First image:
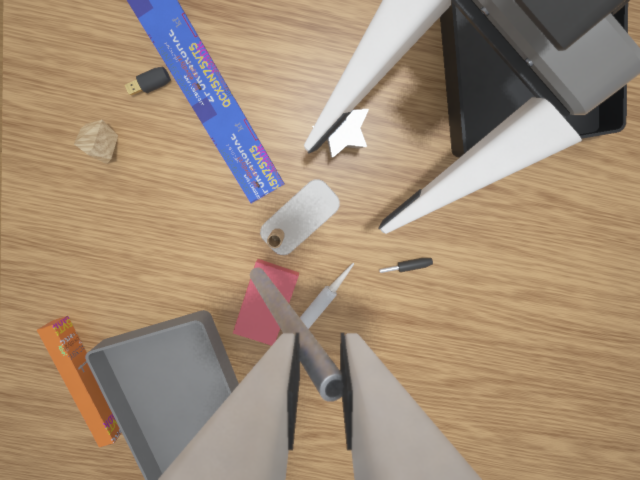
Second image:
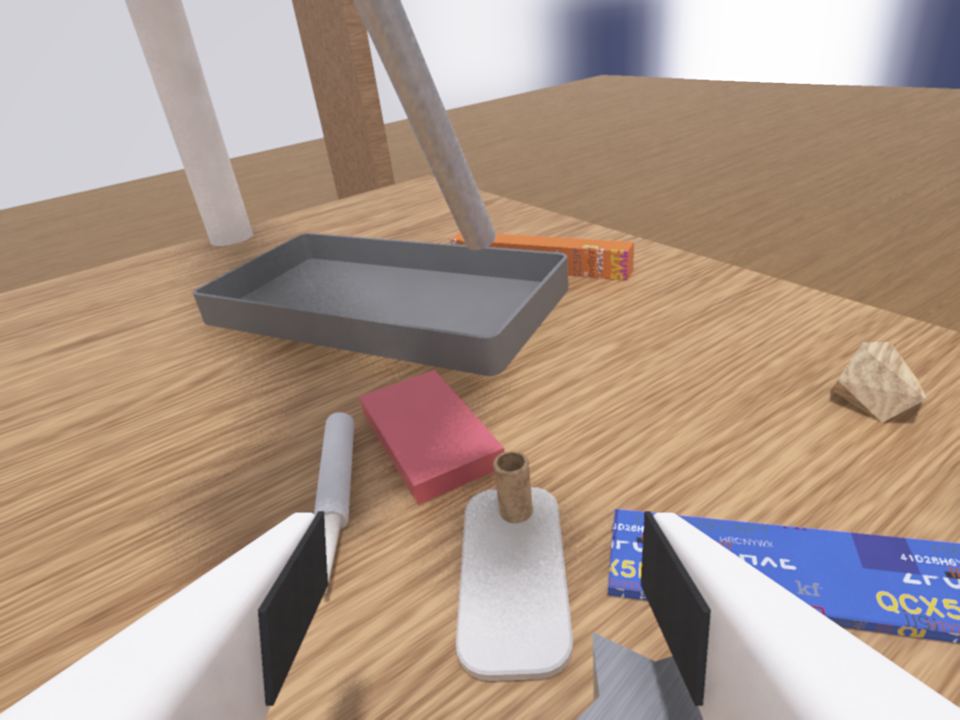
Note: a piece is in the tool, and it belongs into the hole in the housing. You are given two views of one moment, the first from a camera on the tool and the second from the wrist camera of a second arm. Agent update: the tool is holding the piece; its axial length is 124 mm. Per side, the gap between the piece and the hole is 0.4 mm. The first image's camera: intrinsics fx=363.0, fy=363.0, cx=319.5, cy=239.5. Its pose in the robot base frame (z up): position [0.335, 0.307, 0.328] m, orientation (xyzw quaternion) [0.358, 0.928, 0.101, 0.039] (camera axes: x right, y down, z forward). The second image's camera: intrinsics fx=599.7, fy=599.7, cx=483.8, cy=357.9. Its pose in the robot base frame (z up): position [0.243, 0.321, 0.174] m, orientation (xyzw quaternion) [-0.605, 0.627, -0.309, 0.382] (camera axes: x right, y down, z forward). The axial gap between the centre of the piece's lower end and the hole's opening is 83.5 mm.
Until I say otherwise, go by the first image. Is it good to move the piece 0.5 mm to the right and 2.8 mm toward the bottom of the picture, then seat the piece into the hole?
Not yet. That move goes the wrong way. Tilt the piece's back end 20.5 degrees to the left, pivoting on its tip. Shift the piece 0.5 mm to the right and 2.8 mm toward the top of the picture. Then push it straight in.
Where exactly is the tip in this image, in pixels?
[257, 274]
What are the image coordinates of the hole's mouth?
[274, 241]
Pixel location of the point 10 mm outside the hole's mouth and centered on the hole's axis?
[272, 243]
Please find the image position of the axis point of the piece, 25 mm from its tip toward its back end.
[265, 287]
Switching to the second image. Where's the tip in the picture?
[481, 239]
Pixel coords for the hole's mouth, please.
[510, 461]
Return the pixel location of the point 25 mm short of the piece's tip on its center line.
[449, 165]
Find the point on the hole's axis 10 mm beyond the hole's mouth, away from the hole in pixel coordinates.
[508, 440]
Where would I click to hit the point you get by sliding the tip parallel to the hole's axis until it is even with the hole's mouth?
[506, 457]
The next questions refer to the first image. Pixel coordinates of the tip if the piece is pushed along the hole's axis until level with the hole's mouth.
[273, 244]
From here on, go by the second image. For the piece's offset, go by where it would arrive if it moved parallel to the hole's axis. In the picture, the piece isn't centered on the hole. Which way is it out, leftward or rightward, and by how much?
Leftward, 1.6 mm
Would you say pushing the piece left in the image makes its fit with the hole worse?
Yes
